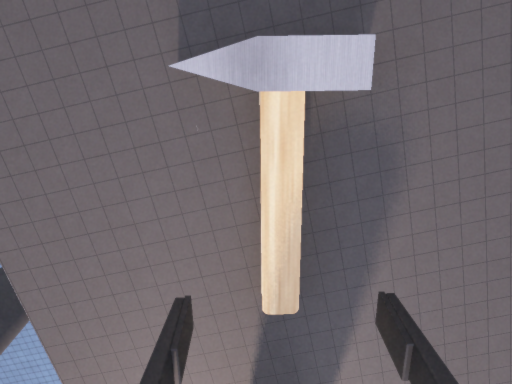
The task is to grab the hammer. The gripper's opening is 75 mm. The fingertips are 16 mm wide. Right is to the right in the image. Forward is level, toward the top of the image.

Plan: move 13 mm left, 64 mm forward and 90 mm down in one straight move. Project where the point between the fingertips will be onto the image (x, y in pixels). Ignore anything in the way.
[251, 118]

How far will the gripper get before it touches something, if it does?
All the way

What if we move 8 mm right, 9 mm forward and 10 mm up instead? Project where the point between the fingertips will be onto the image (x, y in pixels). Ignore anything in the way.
[309, 304]

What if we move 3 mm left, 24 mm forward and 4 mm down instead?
[277, 251]
